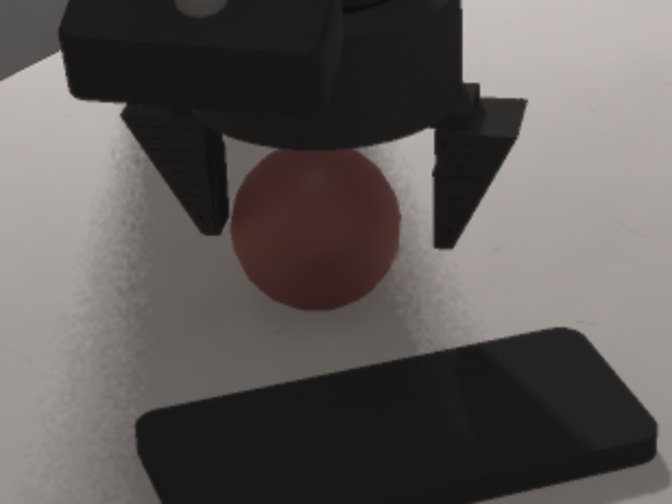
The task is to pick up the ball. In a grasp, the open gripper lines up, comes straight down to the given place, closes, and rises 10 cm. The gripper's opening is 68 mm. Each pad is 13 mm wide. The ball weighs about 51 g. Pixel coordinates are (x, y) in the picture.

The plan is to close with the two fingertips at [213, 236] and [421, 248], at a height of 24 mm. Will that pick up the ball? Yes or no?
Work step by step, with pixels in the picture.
Way in: clear.
The fingers overlap it by 31 mm from their tips.
Width at the pads: 54 mm
Once gripped, the pads press on it head-on.
Weight: about 51 g
Center of mass: [316, 225], 5 mm horizontally from the middle of where it's gripped
The pads can hold that.
Answer: Yes
